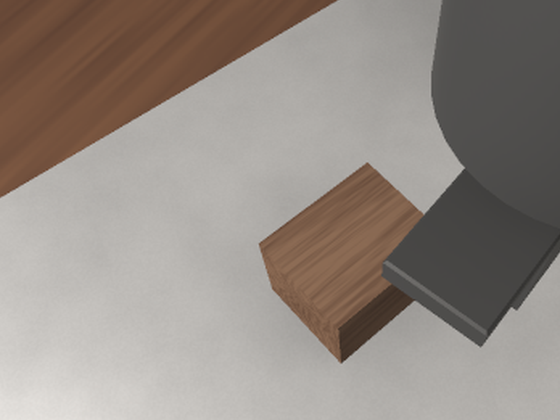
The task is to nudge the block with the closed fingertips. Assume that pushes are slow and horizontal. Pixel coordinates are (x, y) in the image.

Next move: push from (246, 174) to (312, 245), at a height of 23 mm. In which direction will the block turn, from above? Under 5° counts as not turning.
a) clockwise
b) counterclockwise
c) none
b
